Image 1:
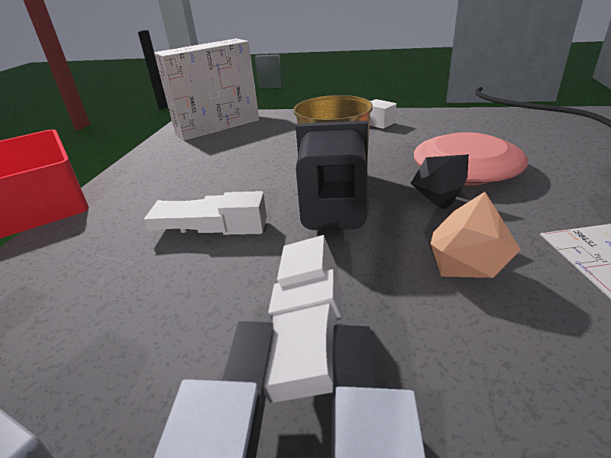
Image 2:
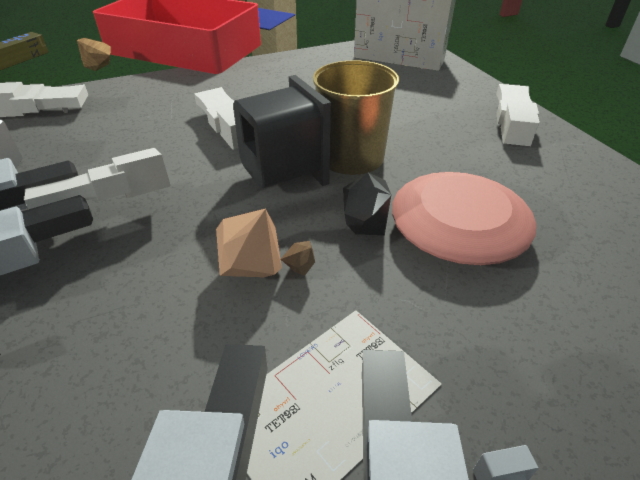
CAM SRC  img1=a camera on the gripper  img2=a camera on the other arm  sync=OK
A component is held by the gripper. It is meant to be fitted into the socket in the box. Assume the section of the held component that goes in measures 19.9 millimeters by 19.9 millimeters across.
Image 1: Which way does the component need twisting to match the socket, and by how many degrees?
Clockwise, 17°
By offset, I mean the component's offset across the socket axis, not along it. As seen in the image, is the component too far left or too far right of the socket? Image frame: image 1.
Too far left
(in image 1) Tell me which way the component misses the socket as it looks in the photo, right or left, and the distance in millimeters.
Left, 11.1 millimeters
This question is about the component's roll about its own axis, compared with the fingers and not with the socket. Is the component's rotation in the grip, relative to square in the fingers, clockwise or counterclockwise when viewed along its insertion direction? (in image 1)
Counterclockwise
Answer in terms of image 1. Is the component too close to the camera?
No.
